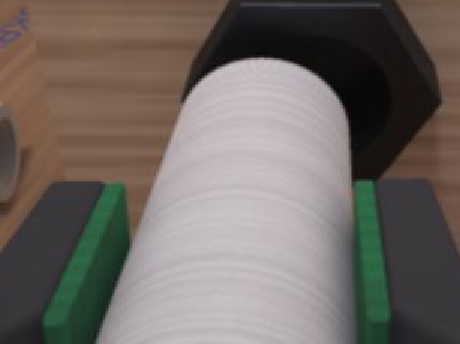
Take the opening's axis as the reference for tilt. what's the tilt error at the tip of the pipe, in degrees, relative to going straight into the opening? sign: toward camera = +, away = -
-8°

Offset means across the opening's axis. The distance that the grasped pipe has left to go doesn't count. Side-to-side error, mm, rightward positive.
-8 mm

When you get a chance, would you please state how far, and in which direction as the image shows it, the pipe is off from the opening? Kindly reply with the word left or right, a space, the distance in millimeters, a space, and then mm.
left 8 mm
